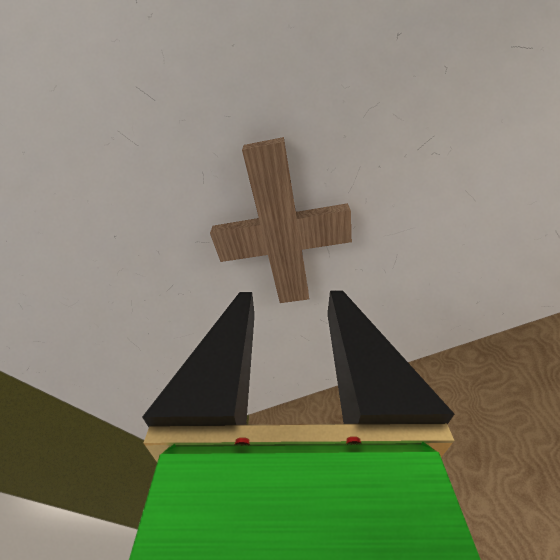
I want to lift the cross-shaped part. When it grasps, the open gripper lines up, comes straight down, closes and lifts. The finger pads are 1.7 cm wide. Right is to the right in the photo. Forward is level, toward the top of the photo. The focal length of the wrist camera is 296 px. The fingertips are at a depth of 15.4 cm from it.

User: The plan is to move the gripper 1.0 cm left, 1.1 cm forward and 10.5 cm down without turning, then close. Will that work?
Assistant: Yes
